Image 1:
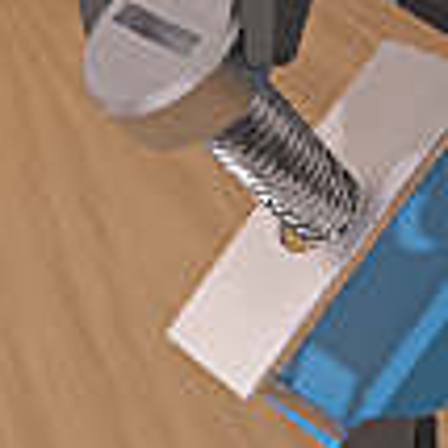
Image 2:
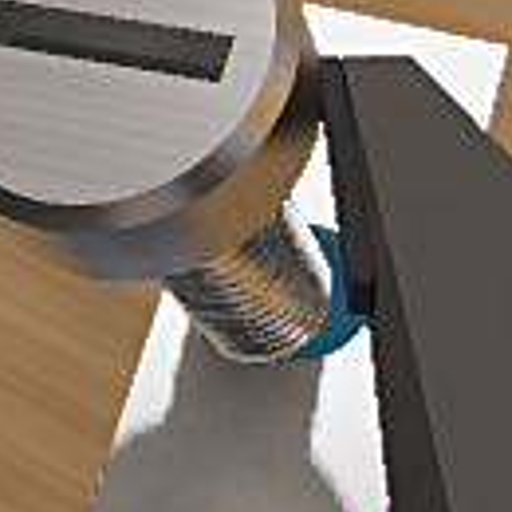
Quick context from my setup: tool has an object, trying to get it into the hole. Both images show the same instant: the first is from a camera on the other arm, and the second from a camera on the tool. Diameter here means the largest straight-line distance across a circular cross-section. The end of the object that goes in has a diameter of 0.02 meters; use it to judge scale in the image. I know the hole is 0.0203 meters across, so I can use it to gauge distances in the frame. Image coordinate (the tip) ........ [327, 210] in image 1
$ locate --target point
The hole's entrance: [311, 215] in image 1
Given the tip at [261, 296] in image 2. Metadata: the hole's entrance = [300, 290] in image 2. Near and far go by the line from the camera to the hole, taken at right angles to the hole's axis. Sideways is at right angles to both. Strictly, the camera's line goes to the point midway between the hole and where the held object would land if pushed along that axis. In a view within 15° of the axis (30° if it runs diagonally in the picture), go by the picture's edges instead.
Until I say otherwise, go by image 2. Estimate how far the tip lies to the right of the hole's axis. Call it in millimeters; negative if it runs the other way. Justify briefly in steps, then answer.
Tip at [261, 296], hole at [300, 290]
Gap along the axis ≈ 1.4 mm
Pushed straight in, it lands at [262, 300]
Its miss has a component of 39.7 px to the left
Scale that way ≈ 7.28 px/mm
Offset = 39.7 / 7.28 = 5.5 mm
Answer: -5.5
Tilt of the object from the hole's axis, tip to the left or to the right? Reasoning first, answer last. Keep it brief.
Tip at [261, 296]
50 mm back along its center line: [166, 144]
If it were straight, that would be at [228, 136]
The difference has a component of 63.0 px to the left
At about 9.26 px/mm, that's 63.0 / 9.26 = 6.8 mm
Its tail end leans asin(6.8 / 50) = 8° that way, so its tip points to the right
Answer: Right
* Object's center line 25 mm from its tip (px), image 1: [276, 156]
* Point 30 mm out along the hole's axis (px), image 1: [236, 151]
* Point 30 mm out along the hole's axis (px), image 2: [288, 202]
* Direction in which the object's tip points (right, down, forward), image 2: [0.26, 0.43, 0.86]
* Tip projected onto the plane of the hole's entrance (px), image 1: [330, 212]
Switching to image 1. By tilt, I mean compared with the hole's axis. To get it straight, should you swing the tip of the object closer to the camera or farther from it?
closer
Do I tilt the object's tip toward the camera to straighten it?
Yes.
